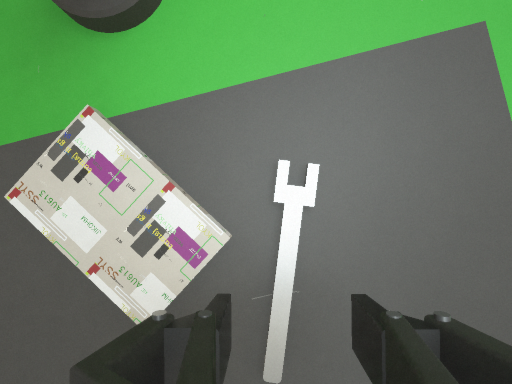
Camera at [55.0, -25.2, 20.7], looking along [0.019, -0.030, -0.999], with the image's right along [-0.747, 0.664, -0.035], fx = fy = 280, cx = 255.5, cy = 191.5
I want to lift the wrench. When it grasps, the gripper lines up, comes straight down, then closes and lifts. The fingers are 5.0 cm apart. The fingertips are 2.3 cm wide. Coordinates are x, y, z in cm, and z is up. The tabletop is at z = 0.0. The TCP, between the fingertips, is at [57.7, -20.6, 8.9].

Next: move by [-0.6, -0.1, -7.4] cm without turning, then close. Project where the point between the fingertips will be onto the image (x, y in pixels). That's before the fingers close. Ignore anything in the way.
[287, 264]

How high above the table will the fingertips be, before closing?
1.4 cm

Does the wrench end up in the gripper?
No.

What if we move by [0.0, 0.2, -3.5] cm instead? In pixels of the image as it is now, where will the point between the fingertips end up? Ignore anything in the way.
[287, 295]

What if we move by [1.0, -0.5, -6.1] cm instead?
[264, 282]

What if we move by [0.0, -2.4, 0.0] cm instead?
[253, 277]

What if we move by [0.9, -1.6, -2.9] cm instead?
[253, 283]

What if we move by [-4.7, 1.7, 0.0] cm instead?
[404, 278]

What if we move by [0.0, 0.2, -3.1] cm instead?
[287, 297]

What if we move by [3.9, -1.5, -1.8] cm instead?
[207, 333]
